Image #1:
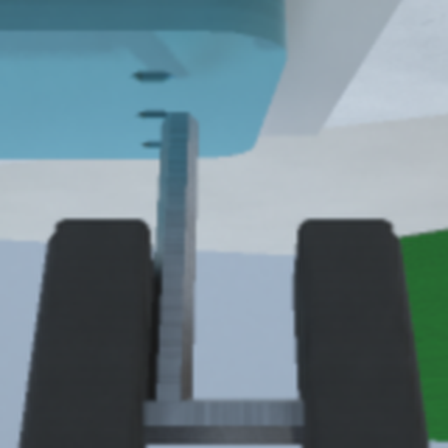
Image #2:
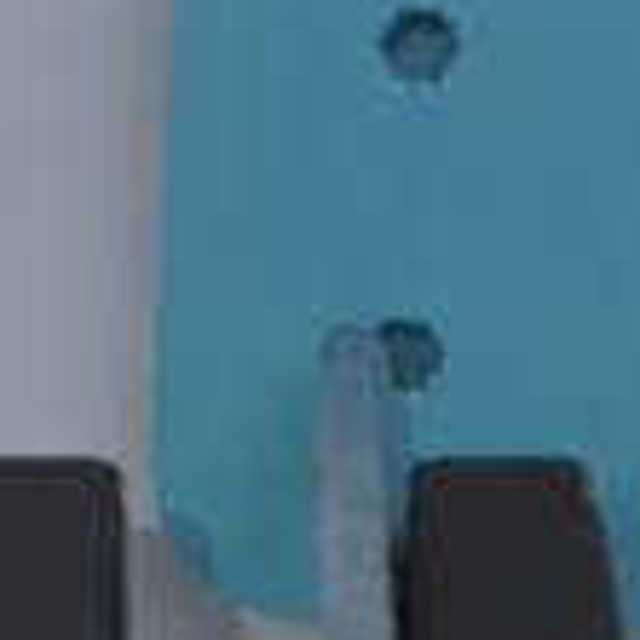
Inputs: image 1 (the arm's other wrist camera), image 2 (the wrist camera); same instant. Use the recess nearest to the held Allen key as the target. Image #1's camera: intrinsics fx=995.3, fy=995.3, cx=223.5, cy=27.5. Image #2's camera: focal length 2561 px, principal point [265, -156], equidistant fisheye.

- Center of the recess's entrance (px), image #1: [152, 76]
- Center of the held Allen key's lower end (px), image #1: [180, 121]
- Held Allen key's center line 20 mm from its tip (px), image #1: [174, 281]
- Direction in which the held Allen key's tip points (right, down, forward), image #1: [0.00, -0.72, 0.69]
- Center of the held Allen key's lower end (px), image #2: [351, 348]
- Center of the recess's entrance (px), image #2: [403, 357]
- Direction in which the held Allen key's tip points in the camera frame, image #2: [0.00, -0.38, 0.93]
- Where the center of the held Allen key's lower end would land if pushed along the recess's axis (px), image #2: [350, 336]
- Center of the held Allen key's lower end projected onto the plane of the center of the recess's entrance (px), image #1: [180, 79]

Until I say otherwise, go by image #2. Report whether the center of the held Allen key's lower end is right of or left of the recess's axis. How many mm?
3.1 mm left

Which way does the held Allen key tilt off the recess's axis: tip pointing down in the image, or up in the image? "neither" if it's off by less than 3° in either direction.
Up

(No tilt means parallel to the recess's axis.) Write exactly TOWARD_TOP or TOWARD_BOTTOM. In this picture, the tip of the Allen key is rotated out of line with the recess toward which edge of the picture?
TOWARD_TOP

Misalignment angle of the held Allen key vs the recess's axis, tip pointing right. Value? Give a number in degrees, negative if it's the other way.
-1

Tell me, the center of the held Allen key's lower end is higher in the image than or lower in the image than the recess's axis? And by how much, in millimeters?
1.2 mm higher

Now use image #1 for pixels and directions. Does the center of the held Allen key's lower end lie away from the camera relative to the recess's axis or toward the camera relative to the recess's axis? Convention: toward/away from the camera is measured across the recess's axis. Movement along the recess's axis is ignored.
Away

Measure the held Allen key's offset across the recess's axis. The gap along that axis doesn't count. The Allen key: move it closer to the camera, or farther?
Closer

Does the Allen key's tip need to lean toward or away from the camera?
It needs to lean toward the camera.
